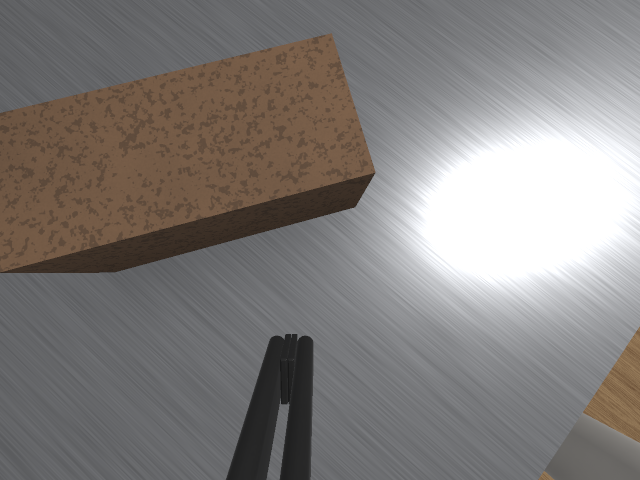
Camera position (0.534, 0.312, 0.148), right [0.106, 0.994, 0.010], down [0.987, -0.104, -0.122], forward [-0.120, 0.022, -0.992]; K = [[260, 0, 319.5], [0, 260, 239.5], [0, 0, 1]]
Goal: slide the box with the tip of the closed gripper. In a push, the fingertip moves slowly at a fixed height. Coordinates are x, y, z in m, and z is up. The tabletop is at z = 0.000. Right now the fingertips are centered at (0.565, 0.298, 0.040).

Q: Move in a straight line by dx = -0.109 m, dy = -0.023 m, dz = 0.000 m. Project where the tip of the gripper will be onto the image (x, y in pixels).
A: (218, 105)

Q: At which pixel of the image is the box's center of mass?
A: (205, 172)

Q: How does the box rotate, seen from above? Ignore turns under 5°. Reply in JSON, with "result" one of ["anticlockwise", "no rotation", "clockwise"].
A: {"result": "anticlockwise"}
